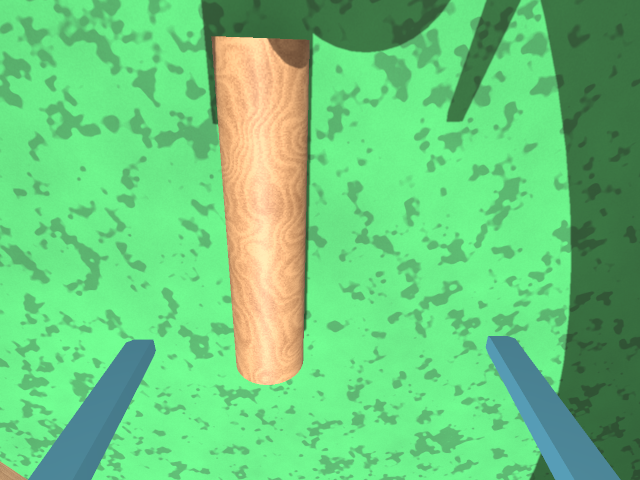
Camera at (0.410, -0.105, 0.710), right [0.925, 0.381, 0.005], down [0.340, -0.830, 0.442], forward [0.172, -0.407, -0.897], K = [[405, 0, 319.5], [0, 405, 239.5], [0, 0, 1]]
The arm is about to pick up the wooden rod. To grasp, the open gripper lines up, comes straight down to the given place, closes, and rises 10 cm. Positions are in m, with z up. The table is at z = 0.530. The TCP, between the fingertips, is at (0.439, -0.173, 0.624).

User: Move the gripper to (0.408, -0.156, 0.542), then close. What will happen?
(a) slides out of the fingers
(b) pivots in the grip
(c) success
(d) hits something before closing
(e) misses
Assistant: c

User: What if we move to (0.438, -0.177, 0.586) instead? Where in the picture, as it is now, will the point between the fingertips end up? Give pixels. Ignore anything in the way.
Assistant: (313, 278)

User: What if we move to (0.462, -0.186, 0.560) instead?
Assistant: (358, 281)

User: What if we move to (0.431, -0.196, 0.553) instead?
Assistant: (284, 269)

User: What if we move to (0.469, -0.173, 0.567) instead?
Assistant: (389, 272)

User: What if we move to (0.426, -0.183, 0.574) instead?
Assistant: (279, 265)

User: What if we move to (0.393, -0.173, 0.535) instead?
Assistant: (225, 180)

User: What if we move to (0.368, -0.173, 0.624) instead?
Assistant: (48, 256)
